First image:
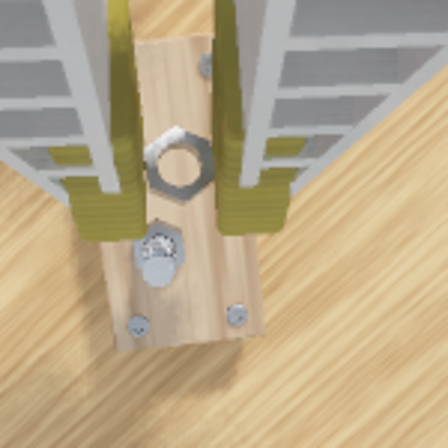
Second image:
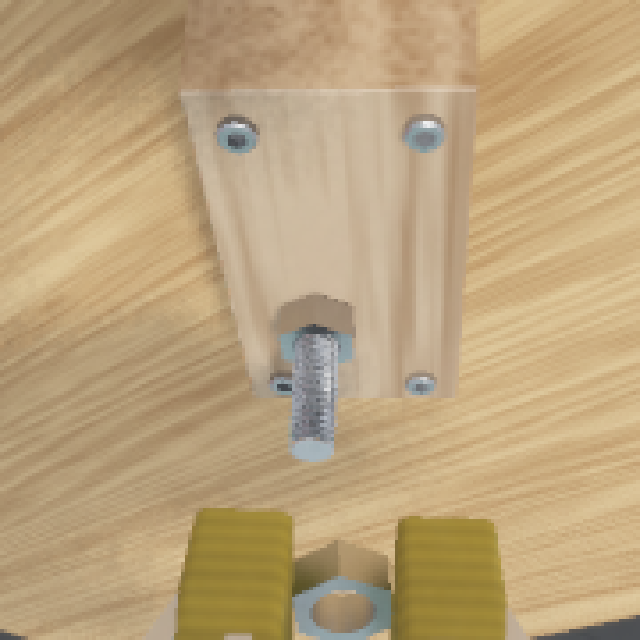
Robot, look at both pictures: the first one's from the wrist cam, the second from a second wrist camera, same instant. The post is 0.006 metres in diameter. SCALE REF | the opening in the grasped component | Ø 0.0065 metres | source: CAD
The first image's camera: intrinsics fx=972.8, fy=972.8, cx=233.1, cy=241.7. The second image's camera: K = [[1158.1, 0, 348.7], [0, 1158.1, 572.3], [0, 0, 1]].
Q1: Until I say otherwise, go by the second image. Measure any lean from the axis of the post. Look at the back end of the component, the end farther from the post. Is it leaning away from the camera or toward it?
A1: Toward it
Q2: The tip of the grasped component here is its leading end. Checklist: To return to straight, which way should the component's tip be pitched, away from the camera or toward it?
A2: The tip should be pitched 20° toward the camera.
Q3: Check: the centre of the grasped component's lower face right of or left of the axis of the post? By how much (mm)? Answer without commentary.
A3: Right, 4.1 mm
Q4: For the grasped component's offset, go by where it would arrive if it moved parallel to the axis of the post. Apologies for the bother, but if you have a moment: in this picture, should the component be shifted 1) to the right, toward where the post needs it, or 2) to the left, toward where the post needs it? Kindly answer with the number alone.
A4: 2
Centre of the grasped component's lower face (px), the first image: (178, 170)
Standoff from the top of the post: 26.0 mm
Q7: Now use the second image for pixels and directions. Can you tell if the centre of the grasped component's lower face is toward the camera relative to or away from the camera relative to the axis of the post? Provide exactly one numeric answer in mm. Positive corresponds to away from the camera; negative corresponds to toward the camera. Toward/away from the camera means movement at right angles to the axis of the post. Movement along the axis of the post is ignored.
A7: -22.8
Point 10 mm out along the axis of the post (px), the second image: (307, 522)
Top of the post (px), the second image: (311, 451)
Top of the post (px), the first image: (157, 272)
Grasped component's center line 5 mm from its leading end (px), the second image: (343, 612)
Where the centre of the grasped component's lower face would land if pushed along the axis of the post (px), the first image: (177, 145)
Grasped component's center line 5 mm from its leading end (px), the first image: (180, 164)
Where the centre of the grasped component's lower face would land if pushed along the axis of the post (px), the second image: (350, 356)
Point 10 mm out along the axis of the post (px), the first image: (156, 288)
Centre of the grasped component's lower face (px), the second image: (341, 574)
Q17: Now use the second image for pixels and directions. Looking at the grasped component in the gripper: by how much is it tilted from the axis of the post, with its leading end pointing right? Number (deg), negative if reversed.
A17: -3
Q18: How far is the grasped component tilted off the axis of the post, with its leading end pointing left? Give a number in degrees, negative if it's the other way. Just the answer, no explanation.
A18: 3
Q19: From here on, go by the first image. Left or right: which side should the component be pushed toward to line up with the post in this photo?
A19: left
